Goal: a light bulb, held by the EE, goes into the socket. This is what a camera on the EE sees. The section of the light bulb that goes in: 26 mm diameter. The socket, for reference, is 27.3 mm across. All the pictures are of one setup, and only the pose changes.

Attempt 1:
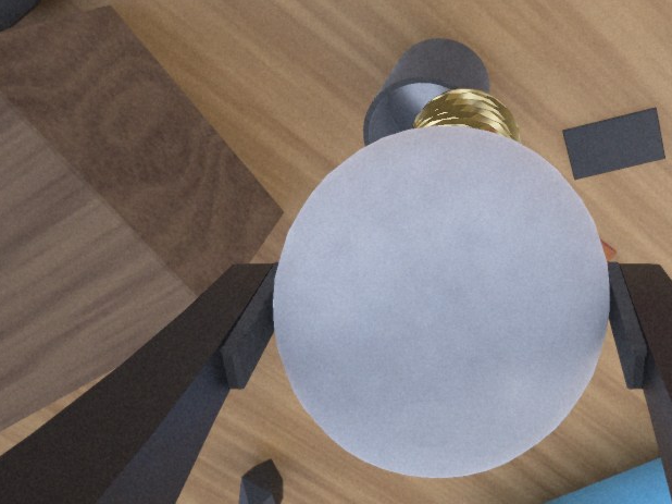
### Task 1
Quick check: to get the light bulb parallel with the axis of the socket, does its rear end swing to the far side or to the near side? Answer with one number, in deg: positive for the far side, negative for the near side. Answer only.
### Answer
0
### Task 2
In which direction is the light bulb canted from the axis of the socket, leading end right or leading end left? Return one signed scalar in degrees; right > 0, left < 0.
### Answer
0
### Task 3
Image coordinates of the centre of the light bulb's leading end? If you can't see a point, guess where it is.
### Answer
(466, 137)

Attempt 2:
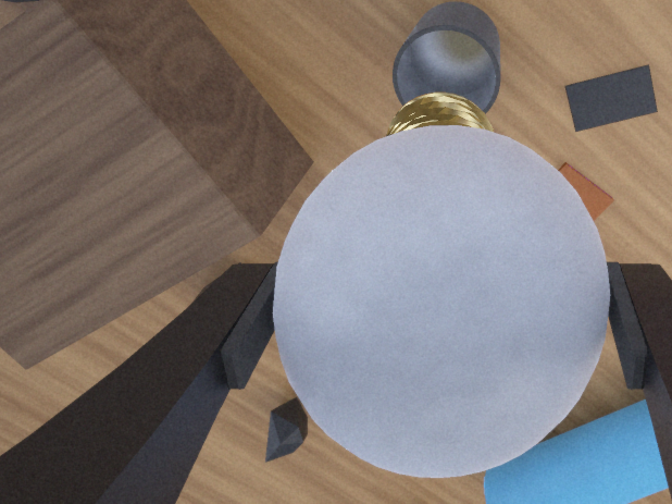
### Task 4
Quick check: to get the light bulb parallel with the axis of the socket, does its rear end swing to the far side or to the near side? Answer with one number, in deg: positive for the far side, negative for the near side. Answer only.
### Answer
2
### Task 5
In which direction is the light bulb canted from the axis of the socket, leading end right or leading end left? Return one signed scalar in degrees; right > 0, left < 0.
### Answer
-6
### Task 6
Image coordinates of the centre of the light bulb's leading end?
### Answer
(440, 141)

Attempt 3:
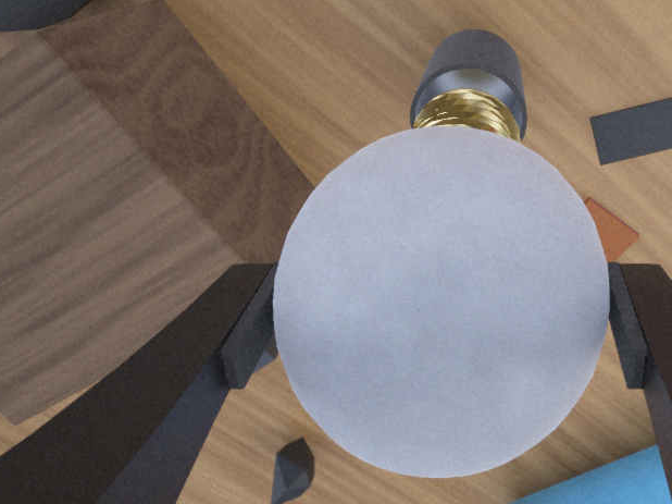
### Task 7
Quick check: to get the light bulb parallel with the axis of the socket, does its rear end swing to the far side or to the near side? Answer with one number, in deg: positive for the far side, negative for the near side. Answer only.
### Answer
0
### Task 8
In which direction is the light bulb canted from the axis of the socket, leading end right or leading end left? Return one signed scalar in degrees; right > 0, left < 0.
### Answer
0
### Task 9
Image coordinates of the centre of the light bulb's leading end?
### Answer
(466, 137)

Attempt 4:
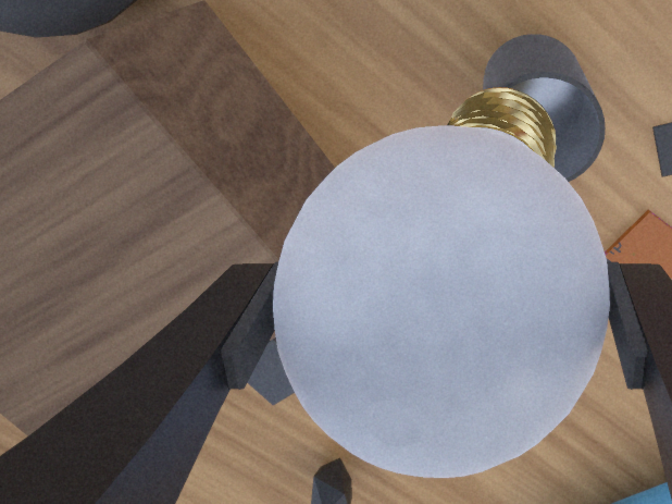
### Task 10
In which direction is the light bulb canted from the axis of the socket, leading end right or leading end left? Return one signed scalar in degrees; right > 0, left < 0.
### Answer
9
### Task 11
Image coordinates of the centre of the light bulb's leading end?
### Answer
(503, 136)

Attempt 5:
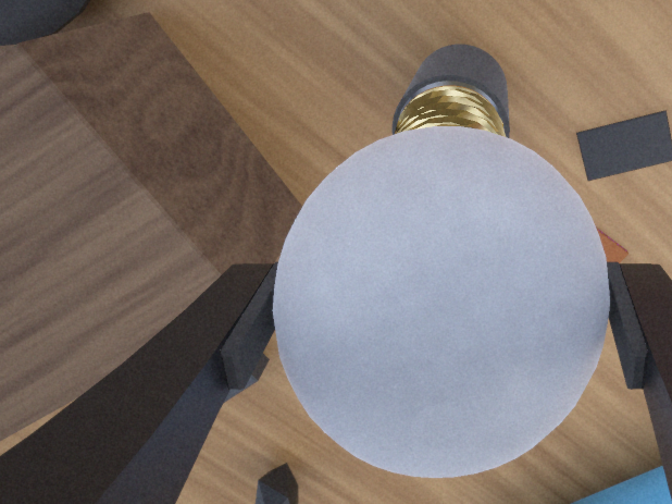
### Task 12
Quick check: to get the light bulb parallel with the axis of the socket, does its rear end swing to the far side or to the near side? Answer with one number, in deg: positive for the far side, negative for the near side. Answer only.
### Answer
-2
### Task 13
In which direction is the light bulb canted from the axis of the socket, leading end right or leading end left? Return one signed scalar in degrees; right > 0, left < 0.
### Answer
-5
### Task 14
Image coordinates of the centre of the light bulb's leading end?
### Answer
(450, 134)

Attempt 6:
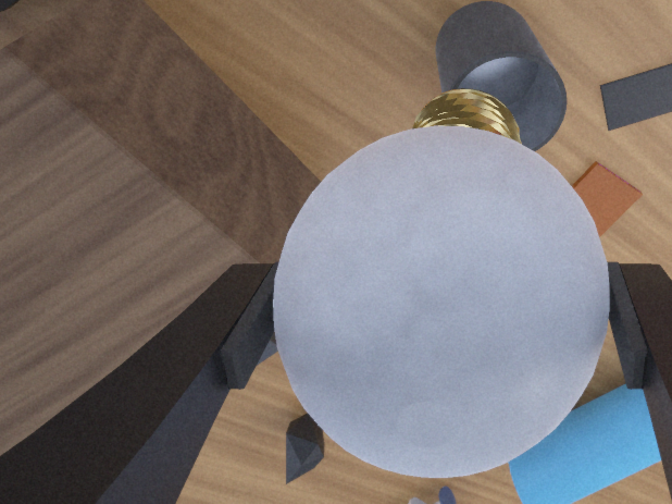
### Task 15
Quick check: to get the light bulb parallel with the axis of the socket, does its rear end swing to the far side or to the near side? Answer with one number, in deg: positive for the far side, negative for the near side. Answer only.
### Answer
10
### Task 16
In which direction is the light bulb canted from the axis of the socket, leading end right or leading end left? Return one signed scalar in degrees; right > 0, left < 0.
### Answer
7
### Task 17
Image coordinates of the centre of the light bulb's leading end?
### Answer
(466, 137)
